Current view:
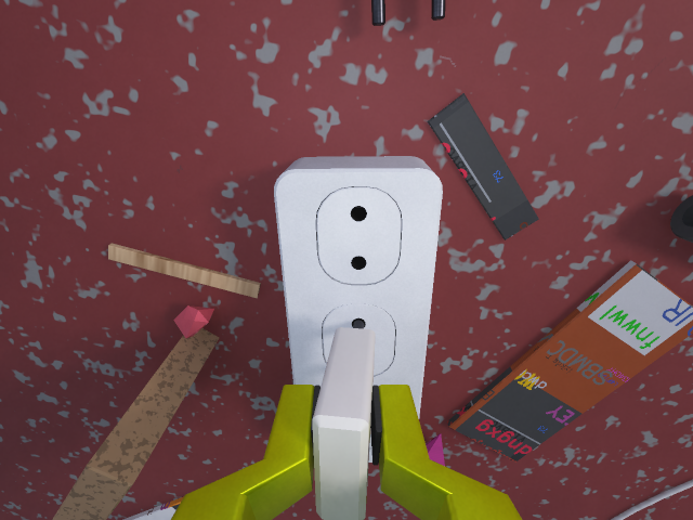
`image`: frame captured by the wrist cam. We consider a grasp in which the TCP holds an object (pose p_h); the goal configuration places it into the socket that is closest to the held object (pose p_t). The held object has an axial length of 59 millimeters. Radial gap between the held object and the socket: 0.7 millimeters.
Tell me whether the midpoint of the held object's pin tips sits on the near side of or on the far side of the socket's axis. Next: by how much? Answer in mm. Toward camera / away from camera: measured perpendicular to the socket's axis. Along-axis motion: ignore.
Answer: 0.2 mm to the near side
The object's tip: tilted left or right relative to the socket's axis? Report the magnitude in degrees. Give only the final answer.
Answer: 4.2 degrees right
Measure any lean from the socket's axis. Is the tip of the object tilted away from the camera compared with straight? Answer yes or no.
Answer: yes
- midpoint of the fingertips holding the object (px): (346, 403)
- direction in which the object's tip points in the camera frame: [0.12, -0.38, 0.92]
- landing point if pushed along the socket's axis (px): (358, 342)
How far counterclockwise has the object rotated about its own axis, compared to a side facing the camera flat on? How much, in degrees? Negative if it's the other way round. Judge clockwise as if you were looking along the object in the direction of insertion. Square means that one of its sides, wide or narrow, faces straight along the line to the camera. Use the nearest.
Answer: 5.6
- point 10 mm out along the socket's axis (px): (358, 359)
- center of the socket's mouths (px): (358, 342)
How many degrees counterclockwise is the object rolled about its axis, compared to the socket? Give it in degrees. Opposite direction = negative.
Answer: -0.9
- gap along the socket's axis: 0.8 mm
